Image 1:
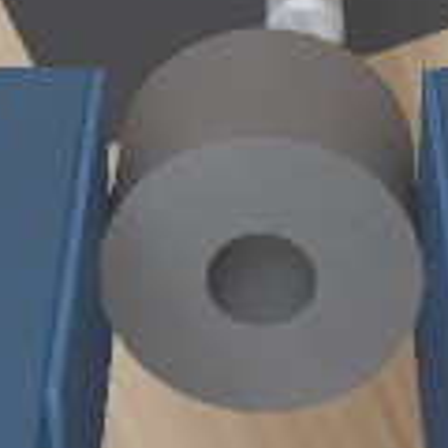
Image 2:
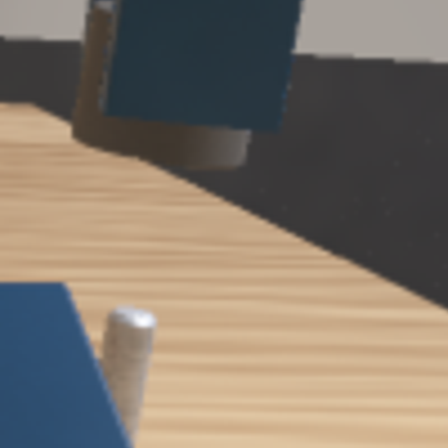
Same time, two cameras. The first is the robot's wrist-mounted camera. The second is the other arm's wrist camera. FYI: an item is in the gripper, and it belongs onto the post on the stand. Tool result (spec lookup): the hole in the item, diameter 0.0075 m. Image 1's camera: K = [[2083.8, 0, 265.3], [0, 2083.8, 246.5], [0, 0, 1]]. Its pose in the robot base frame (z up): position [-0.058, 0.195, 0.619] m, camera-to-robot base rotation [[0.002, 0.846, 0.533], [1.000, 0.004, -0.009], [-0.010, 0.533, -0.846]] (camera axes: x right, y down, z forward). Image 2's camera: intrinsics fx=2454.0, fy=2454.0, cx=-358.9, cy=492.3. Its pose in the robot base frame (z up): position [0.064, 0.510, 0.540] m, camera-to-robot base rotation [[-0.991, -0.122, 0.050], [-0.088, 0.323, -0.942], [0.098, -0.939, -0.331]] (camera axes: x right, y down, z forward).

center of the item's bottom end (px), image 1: [267, 160]
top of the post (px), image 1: [304, 34]
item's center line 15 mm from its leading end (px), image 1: [261, 264]
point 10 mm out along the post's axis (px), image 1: [305, 91]
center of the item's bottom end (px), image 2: [156, 149]
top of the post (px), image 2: [132, 311]
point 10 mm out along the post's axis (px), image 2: [145, 236]
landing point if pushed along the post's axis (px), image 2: [129, 306]
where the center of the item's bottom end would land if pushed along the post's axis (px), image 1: [269, 35]
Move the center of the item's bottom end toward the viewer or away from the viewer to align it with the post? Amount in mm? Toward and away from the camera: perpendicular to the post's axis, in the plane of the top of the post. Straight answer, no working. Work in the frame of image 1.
toward, 0.1 mm
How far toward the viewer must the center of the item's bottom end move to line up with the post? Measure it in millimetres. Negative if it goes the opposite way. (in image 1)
0.1
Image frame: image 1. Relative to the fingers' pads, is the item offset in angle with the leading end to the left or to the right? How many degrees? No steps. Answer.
right, 1.4 degrees
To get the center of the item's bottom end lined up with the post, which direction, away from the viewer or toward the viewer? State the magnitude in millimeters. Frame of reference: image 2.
toward, 2.9 mm
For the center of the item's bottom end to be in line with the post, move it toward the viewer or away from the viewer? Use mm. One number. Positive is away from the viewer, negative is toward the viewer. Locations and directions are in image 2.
-2.9
